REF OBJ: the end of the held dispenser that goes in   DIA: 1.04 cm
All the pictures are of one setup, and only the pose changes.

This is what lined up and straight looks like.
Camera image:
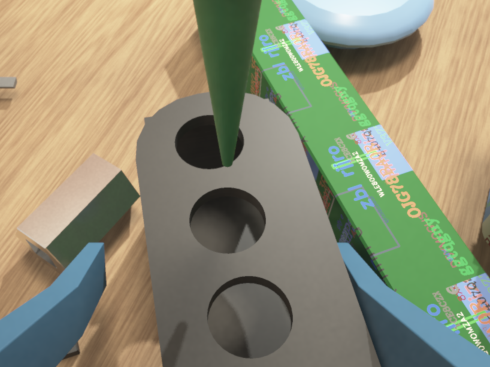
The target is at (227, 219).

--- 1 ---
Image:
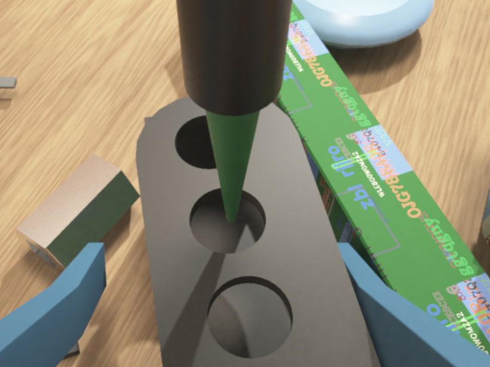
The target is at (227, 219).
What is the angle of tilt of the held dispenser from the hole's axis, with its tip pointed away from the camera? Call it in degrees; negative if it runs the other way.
0.0
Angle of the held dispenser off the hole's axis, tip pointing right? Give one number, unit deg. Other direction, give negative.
0.0
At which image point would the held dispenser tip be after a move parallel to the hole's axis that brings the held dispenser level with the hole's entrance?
(231, 224)

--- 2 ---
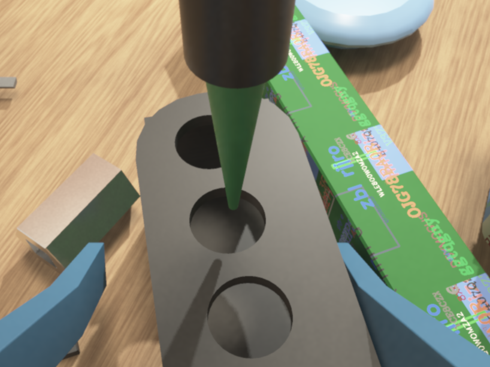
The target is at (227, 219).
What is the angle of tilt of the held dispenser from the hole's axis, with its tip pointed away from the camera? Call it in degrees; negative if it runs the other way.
0.0
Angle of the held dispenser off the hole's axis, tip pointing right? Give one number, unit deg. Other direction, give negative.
0.0
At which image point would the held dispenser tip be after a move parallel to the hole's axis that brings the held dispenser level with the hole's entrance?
(232, 225)

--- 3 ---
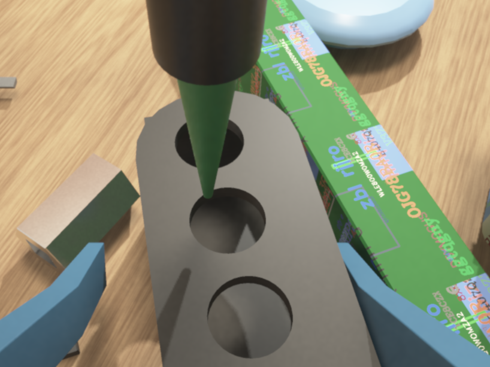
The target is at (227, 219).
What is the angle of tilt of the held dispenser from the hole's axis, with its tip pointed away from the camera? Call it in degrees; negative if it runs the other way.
+3.8
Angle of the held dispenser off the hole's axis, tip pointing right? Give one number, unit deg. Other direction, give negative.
-1.6
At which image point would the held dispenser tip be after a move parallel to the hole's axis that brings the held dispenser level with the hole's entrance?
(209, 221)

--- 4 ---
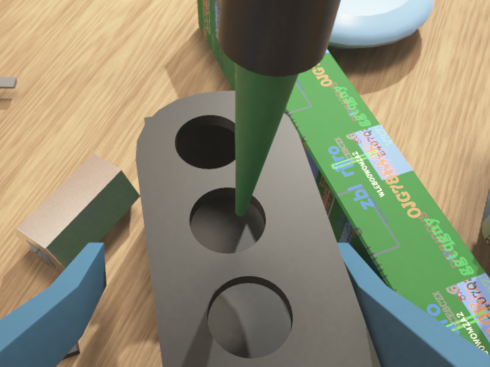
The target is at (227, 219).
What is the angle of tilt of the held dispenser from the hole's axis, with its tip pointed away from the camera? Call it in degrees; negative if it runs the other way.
-3.3
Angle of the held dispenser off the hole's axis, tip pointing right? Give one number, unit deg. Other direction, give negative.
-4.7
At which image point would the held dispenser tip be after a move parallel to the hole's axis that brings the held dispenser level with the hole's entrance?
(239, 238)

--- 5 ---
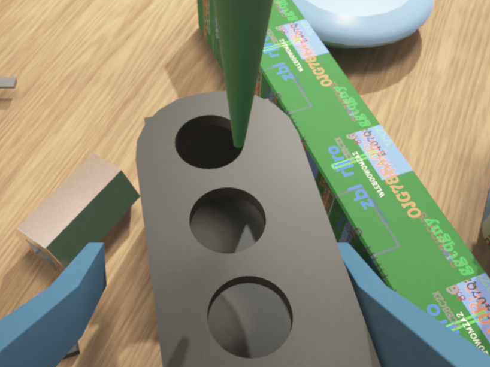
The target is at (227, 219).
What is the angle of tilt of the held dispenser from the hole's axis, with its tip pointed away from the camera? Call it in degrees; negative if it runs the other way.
+0.1
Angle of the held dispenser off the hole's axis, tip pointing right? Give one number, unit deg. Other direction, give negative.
0.0
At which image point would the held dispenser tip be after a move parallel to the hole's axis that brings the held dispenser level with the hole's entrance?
(237, 213)

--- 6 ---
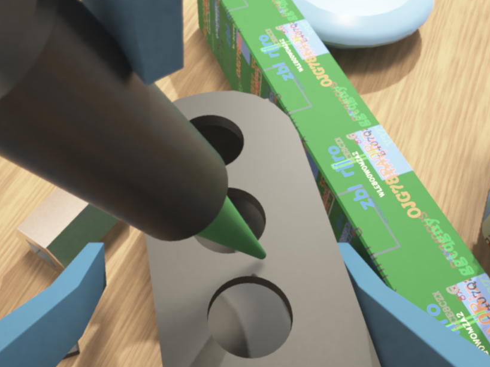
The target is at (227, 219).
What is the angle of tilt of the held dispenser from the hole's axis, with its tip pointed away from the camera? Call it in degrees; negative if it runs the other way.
+14.3
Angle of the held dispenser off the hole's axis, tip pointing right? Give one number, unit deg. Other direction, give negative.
+18.7
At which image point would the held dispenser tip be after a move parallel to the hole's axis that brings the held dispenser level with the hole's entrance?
(260, 261)

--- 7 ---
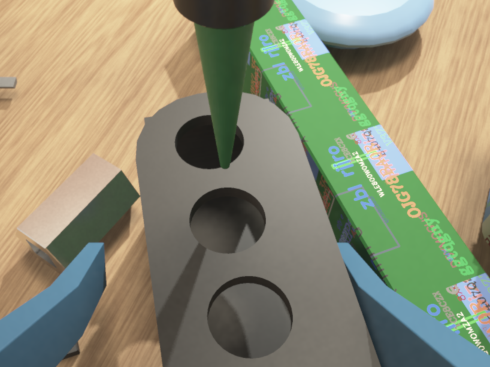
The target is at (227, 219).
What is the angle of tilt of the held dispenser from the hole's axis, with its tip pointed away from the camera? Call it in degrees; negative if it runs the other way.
0.0
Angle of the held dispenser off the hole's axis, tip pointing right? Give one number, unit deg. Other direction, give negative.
0.0
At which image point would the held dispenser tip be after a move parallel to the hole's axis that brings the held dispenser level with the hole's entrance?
(225, 194)
